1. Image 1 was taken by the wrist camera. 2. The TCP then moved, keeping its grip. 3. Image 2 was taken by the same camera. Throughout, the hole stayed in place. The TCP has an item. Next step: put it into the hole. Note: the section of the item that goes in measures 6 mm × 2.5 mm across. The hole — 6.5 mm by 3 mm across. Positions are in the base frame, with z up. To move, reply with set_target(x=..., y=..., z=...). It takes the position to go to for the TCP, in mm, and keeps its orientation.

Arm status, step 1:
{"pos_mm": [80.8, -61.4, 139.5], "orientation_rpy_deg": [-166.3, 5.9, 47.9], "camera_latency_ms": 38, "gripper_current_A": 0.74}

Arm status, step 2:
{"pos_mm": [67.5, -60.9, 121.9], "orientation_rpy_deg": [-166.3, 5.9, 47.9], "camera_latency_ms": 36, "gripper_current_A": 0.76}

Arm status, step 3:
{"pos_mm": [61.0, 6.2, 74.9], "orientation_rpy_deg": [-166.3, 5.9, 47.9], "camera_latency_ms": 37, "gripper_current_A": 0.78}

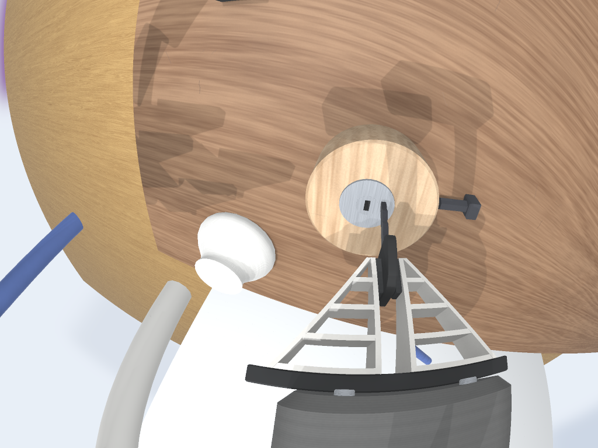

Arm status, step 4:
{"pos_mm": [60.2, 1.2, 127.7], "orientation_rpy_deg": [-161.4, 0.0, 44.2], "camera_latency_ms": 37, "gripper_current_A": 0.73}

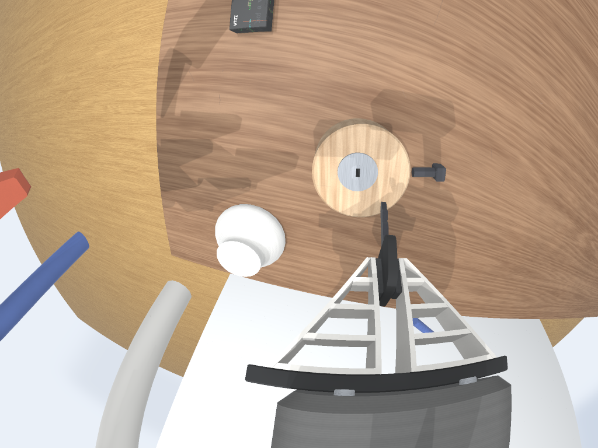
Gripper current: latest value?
0.73 A
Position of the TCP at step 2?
[67.5, -60.9, 121.9]
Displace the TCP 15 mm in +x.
set_target(x=75.2, y=1.2, z=127.7)
